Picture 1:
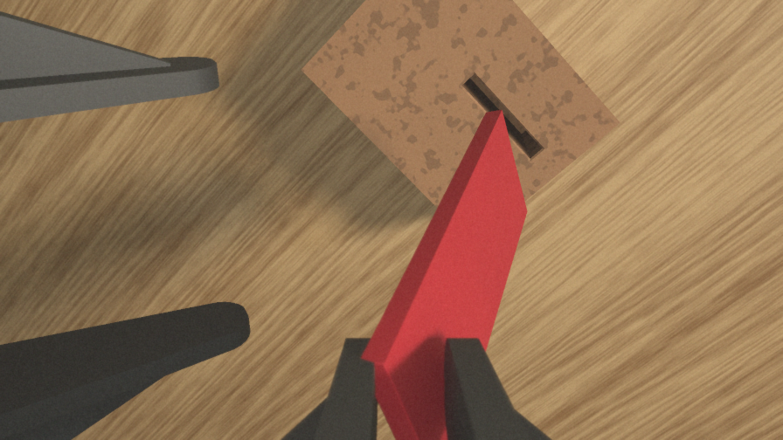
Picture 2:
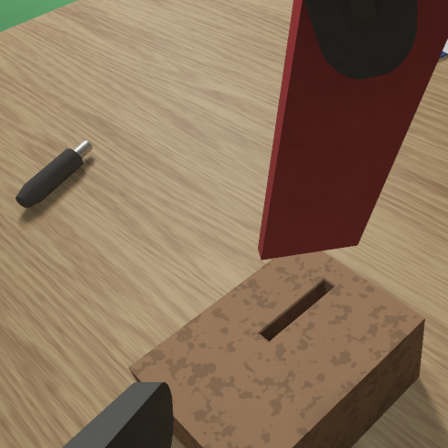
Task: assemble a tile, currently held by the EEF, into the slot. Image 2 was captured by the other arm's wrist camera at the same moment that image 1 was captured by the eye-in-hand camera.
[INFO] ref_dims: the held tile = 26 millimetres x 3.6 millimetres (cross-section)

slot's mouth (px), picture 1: (502, 117)
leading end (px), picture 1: (507, 163)
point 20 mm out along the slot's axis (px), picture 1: (506, 135)
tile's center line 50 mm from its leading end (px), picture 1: (450, 312)
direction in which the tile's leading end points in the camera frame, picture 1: [0.32, -0.55, 0.77]
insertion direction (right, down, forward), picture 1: [0.11, -0.35, 0.93]
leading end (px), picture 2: (308, 247)
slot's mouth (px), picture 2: (297, 308)
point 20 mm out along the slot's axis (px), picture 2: (289, 261)
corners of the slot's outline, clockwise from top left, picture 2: (259, 332), (324, 279), (334, 286), (268, 340)
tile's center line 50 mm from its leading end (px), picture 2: (351, 101)
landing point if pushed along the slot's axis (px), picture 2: (316, 306)
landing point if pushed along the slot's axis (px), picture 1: (502, 138)
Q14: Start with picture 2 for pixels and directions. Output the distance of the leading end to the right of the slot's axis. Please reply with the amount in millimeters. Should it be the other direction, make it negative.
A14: +5
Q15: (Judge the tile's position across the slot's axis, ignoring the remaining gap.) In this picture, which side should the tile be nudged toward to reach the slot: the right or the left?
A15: It should be nudged toward the left.
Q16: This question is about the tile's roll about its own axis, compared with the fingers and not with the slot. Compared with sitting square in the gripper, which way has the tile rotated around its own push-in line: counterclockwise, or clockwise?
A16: It has rotated counterclockwise, by 19.2 degrees.
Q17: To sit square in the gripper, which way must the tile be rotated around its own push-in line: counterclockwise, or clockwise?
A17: It must be rotated clockwise, by 19.2 degrees.
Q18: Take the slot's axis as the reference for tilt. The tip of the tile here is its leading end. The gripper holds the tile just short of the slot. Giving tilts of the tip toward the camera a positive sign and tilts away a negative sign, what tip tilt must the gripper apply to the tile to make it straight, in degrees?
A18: +14.7°
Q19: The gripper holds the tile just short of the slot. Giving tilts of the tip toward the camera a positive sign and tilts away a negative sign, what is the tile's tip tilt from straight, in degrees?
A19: -14.7°
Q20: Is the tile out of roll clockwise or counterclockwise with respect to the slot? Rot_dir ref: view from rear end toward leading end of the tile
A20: clockwise
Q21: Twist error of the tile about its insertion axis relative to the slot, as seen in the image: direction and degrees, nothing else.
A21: clockwise 29.0°
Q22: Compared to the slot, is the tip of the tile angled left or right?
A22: Left.
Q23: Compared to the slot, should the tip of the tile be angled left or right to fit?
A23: Right.
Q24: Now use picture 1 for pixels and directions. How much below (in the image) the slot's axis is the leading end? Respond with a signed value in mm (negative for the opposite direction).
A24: +5
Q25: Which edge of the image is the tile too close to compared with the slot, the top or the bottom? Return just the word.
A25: bottom
